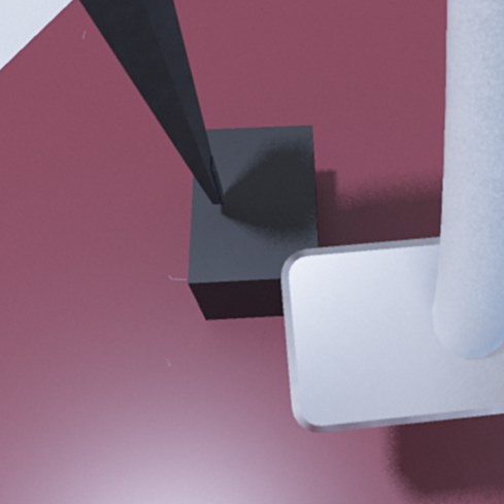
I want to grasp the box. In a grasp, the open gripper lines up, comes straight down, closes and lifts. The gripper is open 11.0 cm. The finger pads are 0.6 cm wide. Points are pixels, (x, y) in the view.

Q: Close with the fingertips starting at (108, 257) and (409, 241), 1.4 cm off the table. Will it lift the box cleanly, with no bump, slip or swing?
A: Yes
